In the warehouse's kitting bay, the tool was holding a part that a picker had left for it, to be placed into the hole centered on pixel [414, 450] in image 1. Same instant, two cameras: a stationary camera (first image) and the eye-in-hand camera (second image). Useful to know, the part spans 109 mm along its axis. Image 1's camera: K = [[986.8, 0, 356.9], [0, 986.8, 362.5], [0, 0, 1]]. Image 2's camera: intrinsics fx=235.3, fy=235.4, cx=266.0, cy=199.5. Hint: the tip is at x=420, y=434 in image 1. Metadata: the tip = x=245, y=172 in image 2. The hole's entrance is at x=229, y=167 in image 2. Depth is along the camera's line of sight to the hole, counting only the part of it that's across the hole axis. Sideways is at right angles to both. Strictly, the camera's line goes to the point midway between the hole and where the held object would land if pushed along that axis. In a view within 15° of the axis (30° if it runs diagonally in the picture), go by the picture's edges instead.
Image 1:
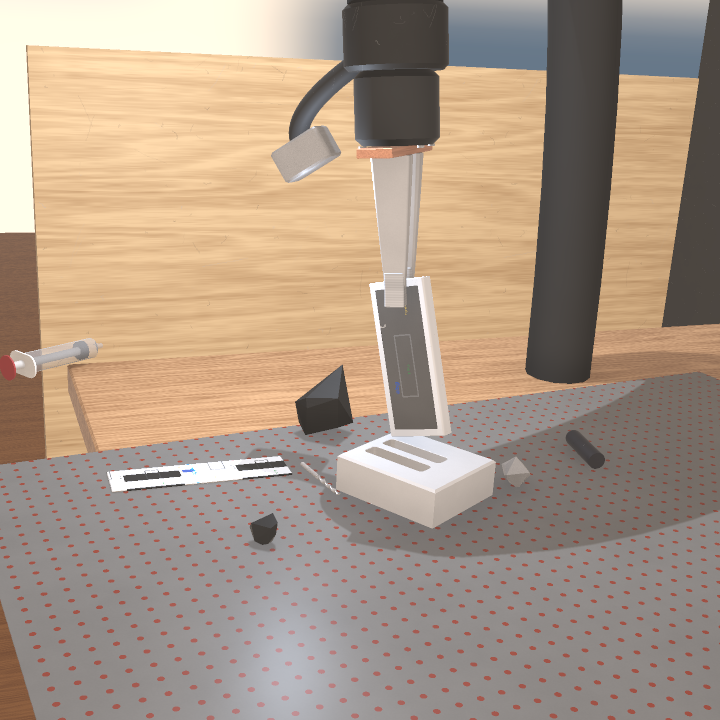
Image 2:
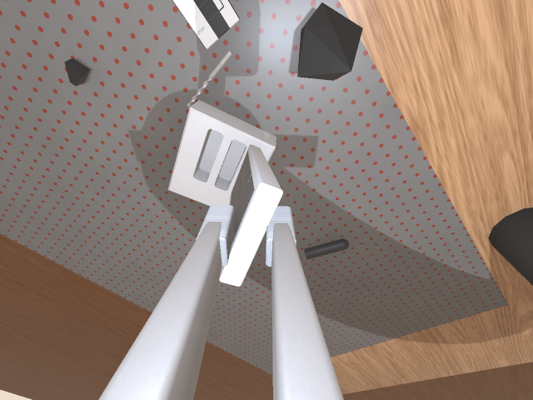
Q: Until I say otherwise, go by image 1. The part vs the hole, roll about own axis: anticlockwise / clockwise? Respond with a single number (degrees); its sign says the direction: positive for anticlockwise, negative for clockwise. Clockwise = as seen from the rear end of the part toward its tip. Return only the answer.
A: 2
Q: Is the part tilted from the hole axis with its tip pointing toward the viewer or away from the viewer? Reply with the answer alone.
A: Toward
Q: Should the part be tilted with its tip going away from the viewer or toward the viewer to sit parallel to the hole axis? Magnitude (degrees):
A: 11° away
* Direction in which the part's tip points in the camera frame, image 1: [0.14, 0.98, 0.10]
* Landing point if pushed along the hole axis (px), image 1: x=420, y=443
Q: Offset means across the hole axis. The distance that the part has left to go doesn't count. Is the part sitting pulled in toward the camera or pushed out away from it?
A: Pushed out away from the camera, 13.8 mm.
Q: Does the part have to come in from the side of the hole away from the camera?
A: Yes
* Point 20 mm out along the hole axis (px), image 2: x=224, y=178
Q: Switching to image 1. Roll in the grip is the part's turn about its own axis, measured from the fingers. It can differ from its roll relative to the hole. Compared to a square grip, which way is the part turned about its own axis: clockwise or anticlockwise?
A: Clockwise
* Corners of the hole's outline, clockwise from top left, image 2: x=232, y=138, x=247, y=145, x=226, y=191, x=213, y=186
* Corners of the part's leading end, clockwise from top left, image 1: x=390, y=436, x=398, y=433, x=452, y=433, x=444, y=436
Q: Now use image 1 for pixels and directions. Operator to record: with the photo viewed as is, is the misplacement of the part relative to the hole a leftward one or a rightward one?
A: Rightward
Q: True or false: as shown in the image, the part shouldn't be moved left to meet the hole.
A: False
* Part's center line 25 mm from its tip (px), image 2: x=245, y=180
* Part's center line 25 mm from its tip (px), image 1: x=416, y=399
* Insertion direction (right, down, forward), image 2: [0.05, -0.57, 0.82]
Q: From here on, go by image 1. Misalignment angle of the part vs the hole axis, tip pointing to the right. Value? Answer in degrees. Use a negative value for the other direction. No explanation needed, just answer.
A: 12
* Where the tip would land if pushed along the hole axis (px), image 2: x=246, y=168
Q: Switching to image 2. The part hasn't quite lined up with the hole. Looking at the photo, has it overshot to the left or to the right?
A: It has overshot to the right.
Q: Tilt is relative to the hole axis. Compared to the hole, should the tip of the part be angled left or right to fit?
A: Right.
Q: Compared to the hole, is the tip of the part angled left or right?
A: Left.
